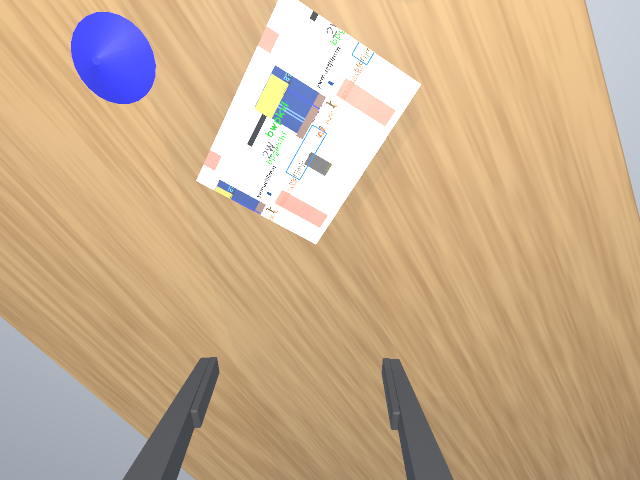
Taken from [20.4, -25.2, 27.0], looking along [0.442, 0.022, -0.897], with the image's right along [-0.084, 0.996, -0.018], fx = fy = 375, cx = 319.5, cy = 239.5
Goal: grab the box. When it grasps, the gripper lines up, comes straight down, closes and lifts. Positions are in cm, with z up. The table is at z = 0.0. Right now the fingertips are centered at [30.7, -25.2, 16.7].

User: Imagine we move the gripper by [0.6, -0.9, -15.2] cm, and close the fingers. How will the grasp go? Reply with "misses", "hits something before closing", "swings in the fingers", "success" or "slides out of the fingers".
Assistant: slides out of the fingers

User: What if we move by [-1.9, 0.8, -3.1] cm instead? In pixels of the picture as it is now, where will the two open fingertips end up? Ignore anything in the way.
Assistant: [254, 278] and [397, 278]

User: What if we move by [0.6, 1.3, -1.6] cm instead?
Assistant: [259, 349] and [405, 349]

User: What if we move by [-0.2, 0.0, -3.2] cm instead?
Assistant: [237, 307] and [373, 308]

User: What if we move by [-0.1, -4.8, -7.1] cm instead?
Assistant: [163, 257] and [275, 258]
